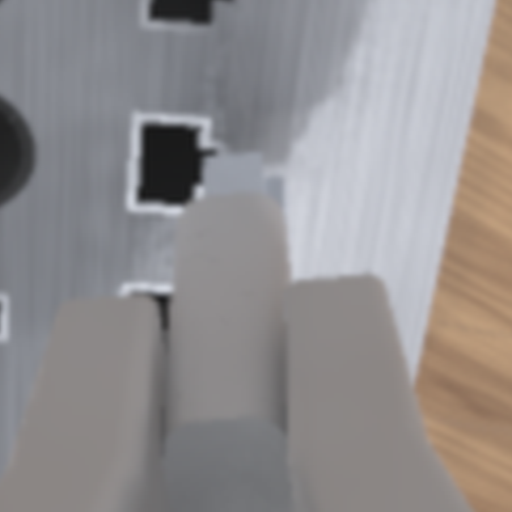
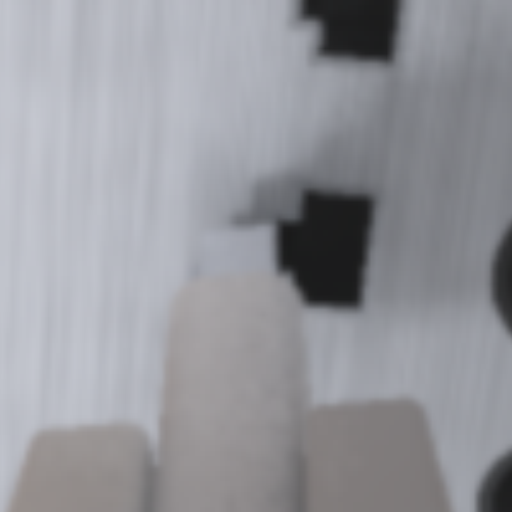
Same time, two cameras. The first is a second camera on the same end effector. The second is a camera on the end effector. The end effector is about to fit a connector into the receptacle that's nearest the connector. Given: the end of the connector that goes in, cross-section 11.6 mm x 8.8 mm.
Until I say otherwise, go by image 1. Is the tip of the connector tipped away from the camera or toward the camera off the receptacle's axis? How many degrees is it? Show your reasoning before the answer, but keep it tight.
If it were straight, the connector would be seen about 36° from end-on
It's seen about 29° from end-on
Its rear end leans 36 - 29 = 7° toward the camera, so its tip points away from the camera
Answer: Away, 7 degrees
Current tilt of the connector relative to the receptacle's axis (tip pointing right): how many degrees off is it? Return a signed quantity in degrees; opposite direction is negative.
1
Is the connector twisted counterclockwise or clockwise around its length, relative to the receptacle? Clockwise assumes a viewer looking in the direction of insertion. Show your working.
Across its tip, its midline runs from (201, 200) to (276, 193)
Matched to the receptacle, that would run from (201, 194) to (276, 200)
So it's rolled about 12° counterclockwise
Answer: Counterclockwise
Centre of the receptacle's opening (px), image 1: (168, 165)
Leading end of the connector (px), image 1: (238, 197)
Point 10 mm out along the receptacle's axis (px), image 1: (166, 214)
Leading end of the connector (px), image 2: (244, 280)
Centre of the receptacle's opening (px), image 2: (332, 250)
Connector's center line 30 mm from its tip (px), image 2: (240, 454)
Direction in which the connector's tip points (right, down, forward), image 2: [0.01, -0.51, 0.86]
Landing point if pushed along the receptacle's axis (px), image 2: (247, 253)
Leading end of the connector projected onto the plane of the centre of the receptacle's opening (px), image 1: (238, 162)
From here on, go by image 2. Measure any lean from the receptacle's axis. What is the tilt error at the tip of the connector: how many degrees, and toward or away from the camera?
6° toward the camera
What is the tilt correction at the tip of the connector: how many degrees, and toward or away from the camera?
6° away from the camera
